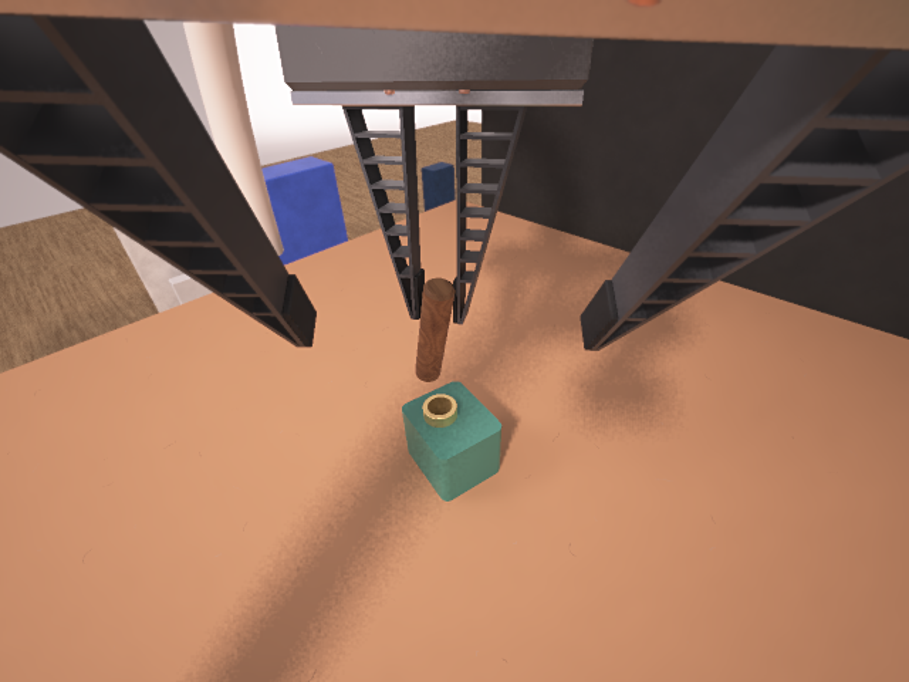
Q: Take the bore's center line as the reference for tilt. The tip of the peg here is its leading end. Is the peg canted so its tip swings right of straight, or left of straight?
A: Left

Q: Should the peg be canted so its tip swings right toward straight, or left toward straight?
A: Right

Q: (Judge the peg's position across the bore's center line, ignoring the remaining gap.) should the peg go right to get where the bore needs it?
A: yes

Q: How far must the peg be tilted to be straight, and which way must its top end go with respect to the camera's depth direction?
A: 15.3 degrees, top end away from the camera

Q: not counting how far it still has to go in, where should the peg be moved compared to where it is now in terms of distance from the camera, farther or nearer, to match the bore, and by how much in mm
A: nearer, 7.7 mm
